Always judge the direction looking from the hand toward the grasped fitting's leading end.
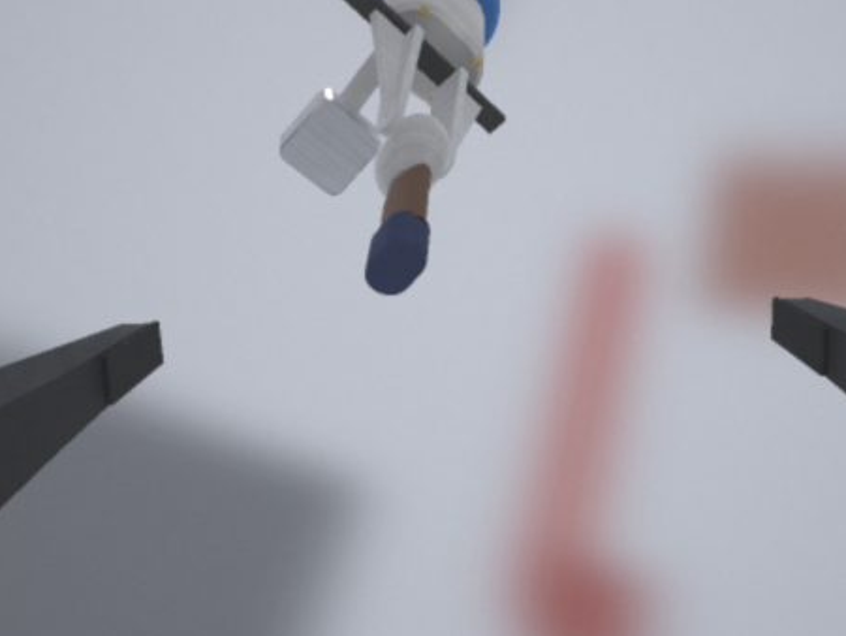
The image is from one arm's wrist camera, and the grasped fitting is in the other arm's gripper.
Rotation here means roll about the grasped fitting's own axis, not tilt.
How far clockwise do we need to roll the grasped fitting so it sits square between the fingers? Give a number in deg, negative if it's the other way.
-9
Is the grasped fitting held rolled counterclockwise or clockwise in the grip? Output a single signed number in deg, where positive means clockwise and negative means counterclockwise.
9
